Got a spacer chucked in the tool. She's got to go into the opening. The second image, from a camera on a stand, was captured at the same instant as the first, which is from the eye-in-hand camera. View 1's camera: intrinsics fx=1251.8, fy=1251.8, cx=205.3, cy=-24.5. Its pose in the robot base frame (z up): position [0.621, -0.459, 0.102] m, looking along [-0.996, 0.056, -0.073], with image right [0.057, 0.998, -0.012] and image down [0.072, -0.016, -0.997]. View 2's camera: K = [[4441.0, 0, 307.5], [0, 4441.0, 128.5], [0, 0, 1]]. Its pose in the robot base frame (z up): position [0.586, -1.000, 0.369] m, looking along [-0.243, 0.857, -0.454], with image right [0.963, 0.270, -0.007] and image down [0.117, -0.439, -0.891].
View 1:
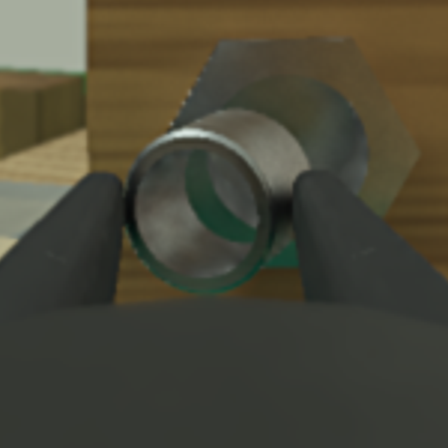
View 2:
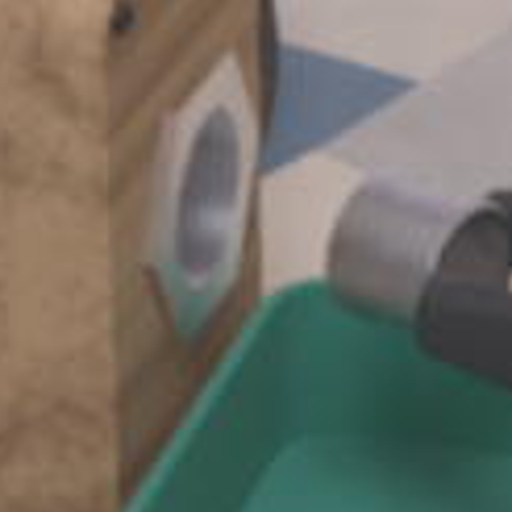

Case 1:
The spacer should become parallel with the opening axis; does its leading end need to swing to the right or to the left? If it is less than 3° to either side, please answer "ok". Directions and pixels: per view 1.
left
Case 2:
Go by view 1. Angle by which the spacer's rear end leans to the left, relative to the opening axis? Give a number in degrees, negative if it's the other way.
20.6
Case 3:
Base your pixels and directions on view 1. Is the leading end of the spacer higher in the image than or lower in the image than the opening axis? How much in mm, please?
1.9 mm higher
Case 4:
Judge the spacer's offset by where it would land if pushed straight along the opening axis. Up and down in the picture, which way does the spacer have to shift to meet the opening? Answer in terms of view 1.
Down
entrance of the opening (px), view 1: (287, 154)
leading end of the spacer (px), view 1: (239, 184)
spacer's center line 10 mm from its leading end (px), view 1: (216, 199)
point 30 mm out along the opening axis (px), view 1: (301, 198)
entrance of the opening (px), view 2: (208, 197)
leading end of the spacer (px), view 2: (373, 241)
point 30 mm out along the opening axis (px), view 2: (397, 226)
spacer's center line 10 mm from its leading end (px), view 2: (427, 261)
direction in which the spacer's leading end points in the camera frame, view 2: [-0.77, -0.27, 0.57]
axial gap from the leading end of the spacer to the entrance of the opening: 29.2 mm
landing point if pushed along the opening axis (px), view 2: (187, 212)
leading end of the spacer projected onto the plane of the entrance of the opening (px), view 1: (235, 143)
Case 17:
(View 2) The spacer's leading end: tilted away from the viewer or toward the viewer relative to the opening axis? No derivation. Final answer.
away
